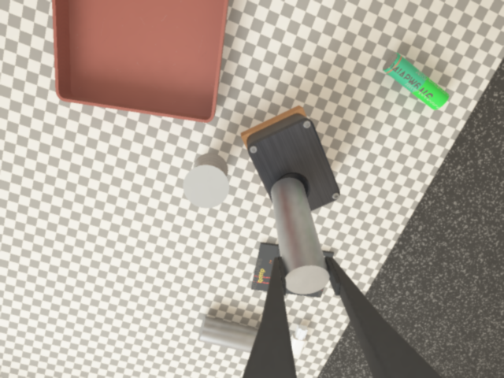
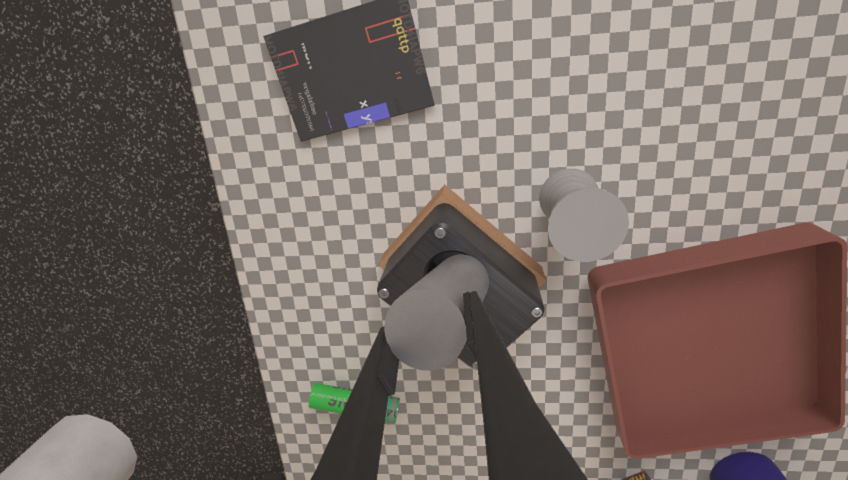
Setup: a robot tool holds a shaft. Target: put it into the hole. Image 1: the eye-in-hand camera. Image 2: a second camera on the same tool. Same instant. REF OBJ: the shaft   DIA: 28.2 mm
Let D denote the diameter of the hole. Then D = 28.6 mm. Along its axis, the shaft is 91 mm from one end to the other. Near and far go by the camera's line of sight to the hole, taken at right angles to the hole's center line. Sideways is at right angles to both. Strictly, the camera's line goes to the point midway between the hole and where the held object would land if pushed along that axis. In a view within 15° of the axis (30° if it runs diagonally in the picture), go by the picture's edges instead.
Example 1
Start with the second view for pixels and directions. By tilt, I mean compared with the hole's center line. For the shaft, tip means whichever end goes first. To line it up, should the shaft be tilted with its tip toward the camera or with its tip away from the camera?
Tilt it 15.4° with its tip toward the camera.
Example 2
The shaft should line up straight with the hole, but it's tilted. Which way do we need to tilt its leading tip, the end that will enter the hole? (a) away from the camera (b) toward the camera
b
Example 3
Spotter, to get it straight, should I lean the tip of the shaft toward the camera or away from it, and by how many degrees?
Toward the camera, 15.4°
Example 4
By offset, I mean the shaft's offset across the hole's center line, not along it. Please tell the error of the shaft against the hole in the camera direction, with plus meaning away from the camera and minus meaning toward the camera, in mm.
-1.4 mm
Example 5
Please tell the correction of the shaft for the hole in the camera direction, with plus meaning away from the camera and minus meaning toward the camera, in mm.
+1.4 mm
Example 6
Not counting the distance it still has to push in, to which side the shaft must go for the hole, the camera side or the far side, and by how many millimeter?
To the far side, 1.4 mm.
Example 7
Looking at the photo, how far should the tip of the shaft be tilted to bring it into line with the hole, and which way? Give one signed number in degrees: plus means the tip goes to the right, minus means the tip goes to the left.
-7.8°
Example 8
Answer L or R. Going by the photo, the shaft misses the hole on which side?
R
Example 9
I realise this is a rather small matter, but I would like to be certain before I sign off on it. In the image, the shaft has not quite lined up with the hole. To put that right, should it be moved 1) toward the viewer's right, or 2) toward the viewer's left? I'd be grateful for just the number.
2
